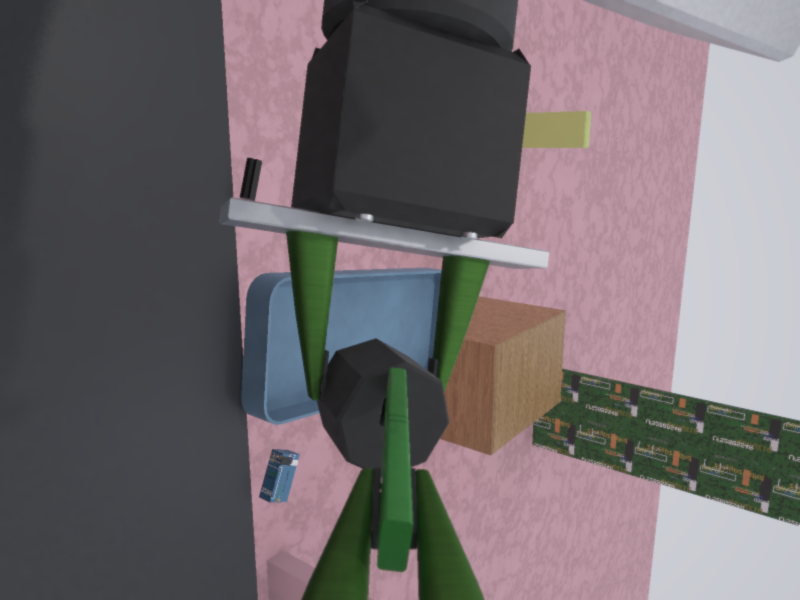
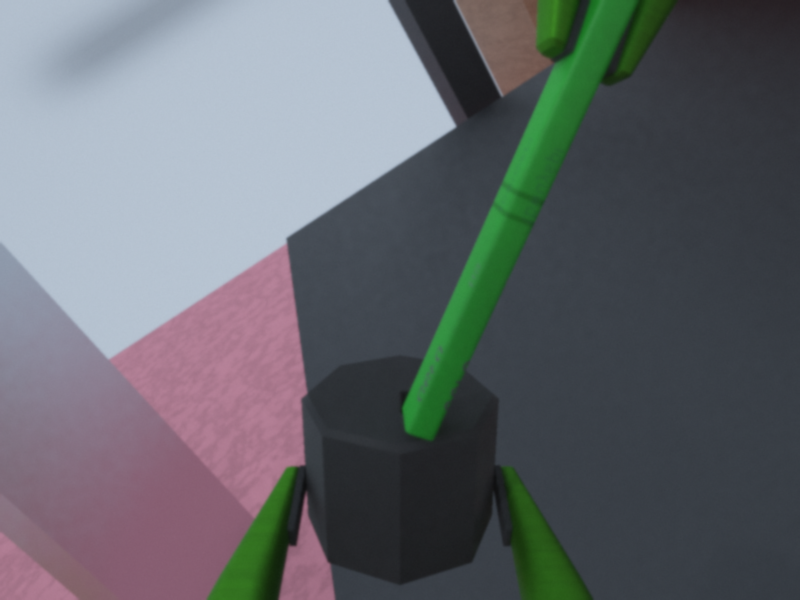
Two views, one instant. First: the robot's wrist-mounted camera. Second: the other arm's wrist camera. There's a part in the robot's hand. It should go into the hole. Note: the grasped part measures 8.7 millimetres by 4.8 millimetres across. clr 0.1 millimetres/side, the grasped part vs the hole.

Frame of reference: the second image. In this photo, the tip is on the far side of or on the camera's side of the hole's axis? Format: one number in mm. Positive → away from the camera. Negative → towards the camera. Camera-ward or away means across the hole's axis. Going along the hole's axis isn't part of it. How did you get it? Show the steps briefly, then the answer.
The second image: tip at [417, 423], hole at [415, 401]
The first image: tip at [396, 382], hole at [389, 411]
Let g be the gap along the axis, d the offset away from the second image's camera, and s the offset to the right in the second image
s ≈ 0.4 mm
In the second image it looks -3.5 mm out along the axis: 0.88 g + 0.48 d = -3.5
In the first image it looks 7.1 mm across the axis (right is positive): -0.8 d - 0.61 s = 7.1
Solving: g = 1.0 mm, d = -9.2 mm
=> -9.2

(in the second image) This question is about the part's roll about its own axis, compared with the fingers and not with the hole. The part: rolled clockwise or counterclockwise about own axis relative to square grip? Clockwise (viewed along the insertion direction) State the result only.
Clockwise

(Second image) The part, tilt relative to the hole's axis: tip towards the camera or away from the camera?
Towards
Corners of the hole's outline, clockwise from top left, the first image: [384, 396], [400, 397], [394, 426], [378, 426]
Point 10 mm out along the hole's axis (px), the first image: [402, 425]
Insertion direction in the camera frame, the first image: [-0.37, -0.21, 0.90]
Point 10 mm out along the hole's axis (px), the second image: [415, 350]
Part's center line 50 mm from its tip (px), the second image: [550, 130]
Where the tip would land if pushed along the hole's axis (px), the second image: [417, 428]
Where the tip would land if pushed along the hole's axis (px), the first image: [394, 381]

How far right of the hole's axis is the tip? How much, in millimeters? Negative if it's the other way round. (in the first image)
1.6
